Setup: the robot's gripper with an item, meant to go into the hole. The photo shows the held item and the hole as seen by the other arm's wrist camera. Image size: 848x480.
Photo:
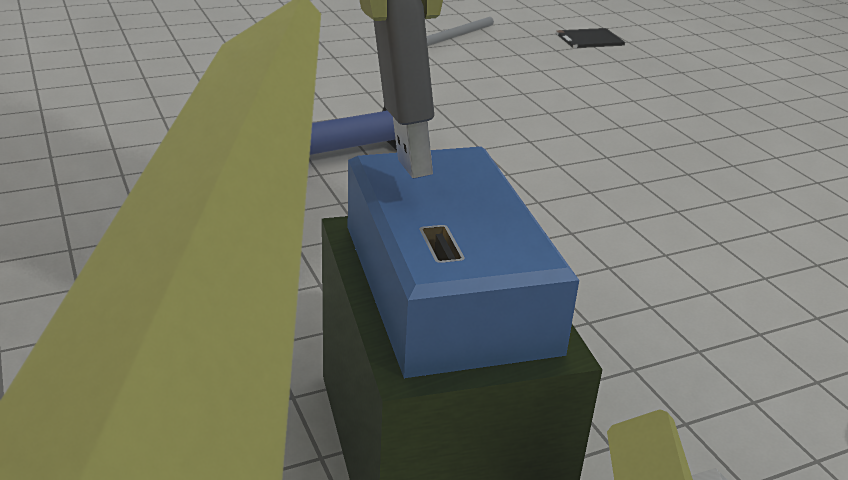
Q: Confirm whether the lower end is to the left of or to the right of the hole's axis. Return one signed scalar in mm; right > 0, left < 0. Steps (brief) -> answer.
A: Lower end at (415, 167), hole at (441, 243)
Gap along the axis ≈ 7.7 mm
Pushed straight in, it lands at (413, 199)
Its miss has a component of 30.5 px left
Scale that way ≈ 4.84 px/mm
Offset = 30.5 / 4.84 = 6.3 mm
So: -6.3
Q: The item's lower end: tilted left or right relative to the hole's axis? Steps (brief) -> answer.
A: Lower end at (415, 167)
30 mm back along its center line: (399, 25)
If it were straight, that would be at (422, 28)
The difference has a component of 24.2 px left
At about 5.16 px/mm, that's 24.2 / 5.16 = 4.7 mm
Its back end leans asin(4.7 / 30) = 9° that way, so its lower end points right
So: right
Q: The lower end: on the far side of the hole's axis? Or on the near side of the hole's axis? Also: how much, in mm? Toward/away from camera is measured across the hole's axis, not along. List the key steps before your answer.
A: Lower end at (415, 167), hole at (441, 243)
Gap along the axis ≈ 7.7 mm
Pushed straight in, it lands at (413, 199)
Its miss has a component of 42.0 px to the far side
Scale that way ≈ 2.48 px/mm
Offset = 42.0 / 2.48 = 16.9 mm
So: 16.9 mm to the far side
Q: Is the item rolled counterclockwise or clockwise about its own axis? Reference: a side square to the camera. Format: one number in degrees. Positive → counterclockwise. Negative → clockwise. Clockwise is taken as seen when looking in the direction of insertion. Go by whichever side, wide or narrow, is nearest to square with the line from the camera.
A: 13
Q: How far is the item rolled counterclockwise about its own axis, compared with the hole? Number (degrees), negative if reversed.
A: 1
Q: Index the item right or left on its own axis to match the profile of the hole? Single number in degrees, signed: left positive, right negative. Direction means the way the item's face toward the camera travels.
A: 1
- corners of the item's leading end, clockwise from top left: (397, 160), (417, 156), (433, 175), (412, 179)
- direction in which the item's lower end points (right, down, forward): [0.10, 0.89, 0.44]
